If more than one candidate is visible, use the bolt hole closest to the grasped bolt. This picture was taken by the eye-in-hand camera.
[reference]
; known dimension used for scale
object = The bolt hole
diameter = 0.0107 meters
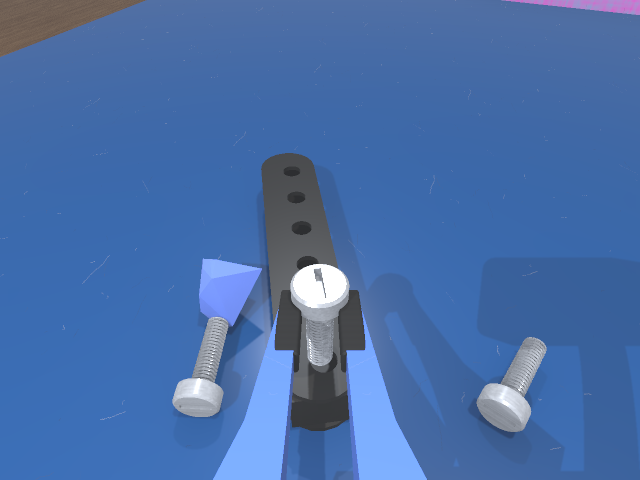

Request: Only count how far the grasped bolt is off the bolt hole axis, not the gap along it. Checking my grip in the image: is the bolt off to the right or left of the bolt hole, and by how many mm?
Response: Left, 1.5 mm
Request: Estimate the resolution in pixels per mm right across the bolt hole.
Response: 2.6
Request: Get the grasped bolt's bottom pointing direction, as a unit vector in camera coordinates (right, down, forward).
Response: [0.00, 0.74, 0.67]
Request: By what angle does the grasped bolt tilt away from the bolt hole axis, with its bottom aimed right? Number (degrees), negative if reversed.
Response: 0
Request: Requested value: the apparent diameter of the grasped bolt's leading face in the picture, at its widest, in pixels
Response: 25 px
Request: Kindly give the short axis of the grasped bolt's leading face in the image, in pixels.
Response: 22 px
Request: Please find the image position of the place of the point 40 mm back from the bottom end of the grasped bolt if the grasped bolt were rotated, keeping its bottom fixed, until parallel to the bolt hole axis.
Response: (320, 287)
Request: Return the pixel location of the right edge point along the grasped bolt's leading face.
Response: (332, 355)
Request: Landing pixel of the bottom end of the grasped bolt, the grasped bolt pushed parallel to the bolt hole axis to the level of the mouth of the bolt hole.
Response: (320, 360)
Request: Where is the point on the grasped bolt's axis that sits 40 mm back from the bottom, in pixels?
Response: (319, 285)
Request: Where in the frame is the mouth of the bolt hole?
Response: (324, 360)
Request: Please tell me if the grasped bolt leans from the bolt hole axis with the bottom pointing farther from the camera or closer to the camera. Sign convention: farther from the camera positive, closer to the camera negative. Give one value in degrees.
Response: -1
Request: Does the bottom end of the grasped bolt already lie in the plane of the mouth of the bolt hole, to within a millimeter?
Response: no
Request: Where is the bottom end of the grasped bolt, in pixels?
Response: (320, 355)
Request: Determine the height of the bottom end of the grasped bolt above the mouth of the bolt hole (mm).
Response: 3.7 mm
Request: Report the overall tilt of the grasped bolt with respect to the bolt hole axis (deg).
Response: 1°
